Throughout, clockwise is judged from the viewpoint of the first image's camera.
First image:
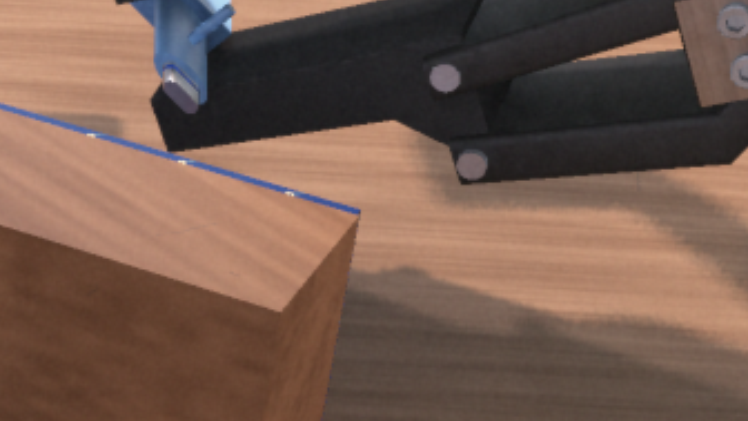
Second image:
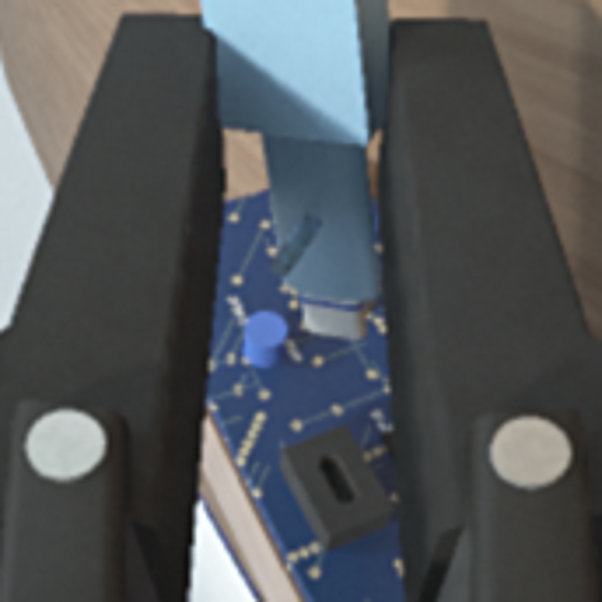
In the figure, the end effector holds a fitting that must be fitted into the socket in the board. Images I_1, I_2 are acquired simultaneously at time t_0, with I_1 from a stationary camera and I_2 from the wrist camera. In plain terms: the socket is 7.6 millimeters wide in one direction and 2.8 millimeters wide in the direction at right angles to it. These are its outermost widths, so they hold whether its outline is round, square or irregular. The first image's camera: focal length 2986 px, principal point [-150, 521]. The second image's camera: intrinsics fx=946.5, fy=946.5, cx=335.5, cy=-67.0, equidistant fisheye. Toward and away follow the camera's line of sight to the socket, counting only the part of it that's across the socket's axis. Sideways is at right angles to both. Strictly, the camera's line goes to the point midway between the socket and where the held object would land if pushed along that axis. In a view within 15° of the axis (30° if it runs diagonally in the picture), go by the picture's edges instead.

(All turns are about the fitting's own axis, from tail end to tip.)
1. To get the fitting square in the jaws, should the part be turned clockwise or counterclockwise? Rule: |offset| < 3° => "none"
Clockwise

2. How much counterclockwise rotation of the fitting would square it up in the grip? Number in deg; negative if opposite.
-23.0
